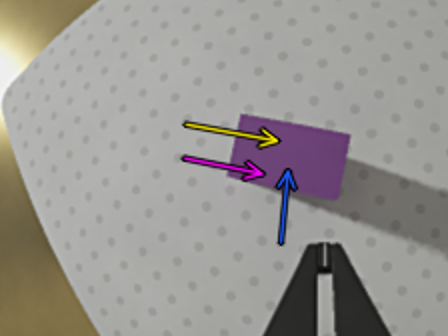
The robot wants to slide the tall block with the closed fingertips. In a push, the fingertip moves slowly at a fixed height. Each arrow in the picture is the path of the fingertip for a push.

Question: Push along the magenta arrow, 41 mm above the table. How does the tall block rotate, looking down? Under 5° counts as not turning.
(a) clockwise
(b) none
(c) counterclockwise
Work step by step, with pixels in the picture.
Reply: The push goes from (184, 158) to (261, 173).
In the picture, it goes mostly right.
The center of mass is at (294, 163).
The push's line passes below the center of mass.
Pushing right, below the center of mass, turns it counterclockwise.
Answer: c
